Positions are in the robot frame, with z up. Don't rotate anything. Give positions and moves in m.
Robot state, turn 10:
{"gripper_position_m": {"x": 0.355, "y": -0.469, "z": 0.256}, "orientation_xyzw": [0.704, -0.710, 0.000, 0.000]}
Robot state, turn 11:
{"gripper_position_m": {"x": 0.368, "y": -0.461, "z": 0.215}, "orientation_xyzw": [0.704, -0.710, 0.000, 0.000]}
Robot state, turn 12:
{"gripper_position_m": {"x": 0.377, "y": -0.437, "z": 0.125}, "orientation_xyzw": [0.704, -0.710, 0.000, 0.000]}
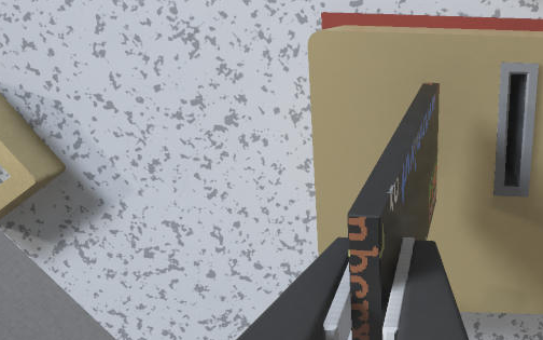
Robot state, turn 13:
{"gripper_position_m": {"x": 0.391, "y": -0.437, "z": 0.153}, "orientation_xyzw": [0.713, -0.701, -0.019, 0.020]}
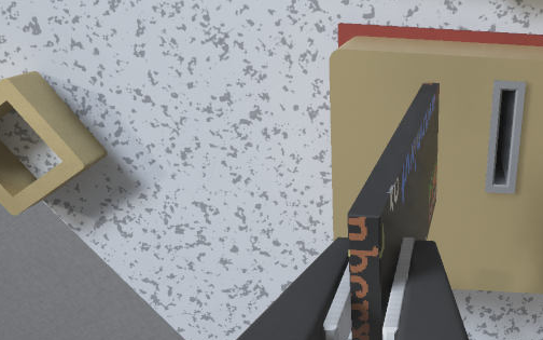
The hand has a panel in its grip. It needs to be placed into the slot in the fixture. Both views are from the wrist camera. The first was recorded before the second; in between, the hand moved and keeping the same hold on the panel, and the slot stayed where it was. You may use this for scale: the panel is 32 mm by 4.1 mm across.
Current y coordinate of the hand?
-0.437 m
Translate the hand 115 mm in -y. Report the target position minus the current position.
{"x": 0.000, "y": -0.115, "z": 0.000}
